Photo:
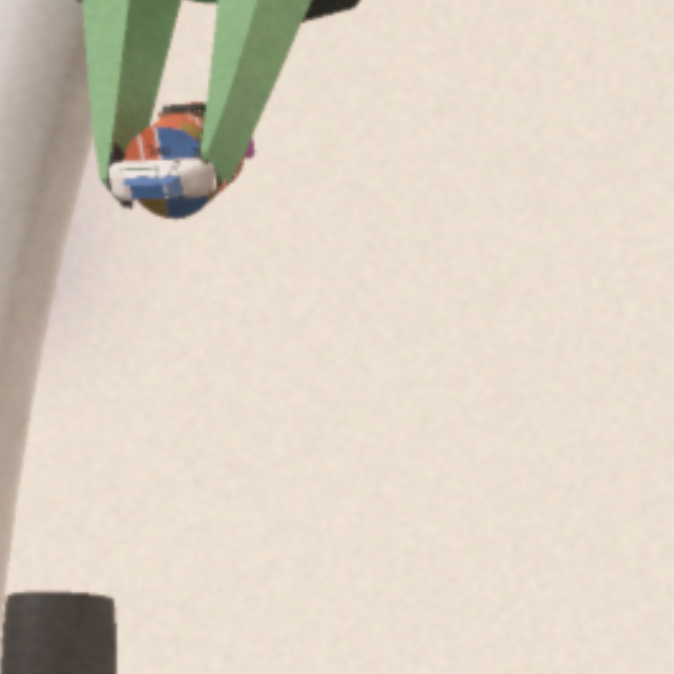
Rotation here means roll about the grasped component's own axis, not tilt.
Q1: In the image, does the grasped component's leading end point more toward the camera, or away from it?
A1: toward
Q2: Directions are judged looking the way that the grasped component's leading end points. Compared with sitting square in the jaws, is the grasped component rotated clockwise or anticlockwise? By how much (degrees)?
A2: anticlockwise, 11°
